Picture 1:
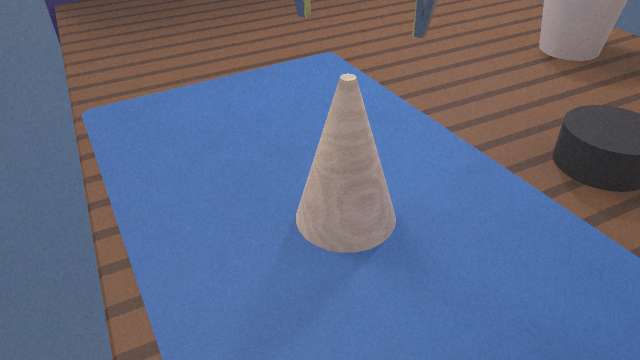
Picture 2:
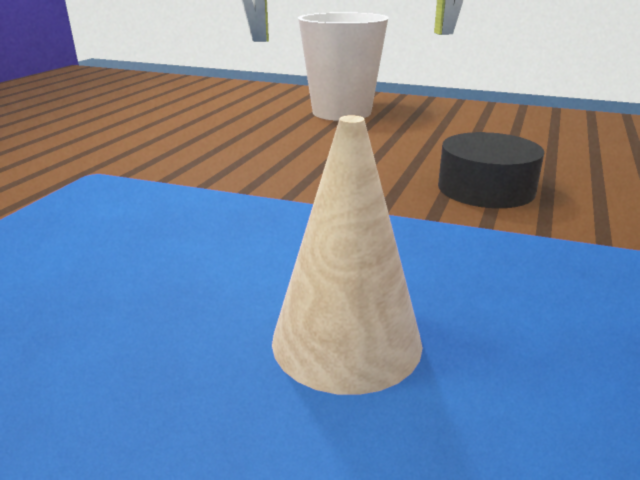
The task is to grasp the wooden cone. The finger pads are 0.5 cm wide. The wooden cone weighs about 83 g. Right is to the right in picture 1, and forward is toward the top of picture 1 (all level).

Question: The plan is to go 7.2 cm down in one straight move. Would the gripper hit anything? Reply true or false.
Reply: false
